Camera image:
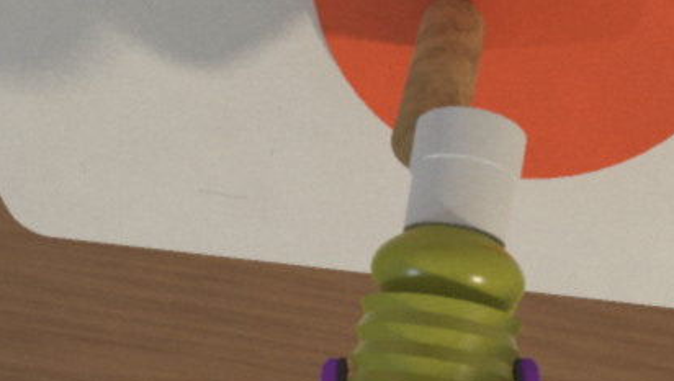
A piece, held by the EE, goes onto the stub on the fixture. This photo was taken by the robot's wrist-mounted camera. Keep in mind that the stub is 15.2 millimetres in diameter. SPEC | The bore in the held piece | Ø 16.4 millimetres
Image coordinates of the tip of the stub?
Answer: (425, 152)
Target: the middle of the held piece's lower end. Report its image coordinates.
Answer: (471, 132)
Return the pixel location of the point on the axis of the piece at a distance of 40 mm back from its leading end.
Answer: (437, 341)
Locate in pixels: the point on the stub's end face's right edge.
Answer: (452, 158)
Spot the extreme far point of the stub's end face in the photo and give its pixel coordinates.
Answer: (422, 173)
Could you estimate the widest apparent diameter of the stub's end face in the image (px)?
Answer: 55 px
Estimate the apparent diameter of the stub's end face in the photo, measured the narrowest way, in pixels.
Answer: 43 px
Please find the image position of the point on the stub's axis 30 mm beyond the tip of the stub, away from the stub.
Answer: (401, 261)
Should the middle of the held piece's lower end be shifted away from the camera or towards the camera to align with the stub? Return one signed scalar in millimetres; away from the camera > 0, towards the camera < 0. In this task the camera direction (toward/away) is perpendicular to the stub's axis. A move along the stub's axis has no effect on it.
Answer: 13
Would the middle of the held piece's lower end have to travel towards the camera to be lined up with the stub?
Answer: no
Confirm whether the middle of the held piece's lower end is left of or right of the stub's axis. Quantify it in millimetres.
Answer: right, 8 mm
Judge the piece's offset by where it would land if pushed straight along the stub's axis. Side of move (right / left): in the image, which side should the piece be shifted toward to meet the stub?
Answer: Left
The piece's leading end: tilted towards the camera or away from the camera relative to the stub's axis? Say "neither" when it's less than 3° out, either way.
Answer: towards
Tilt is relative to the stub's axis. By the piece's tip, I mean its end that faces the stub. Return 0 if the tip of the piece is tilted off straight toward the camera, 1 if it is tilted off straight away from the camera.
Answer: 0
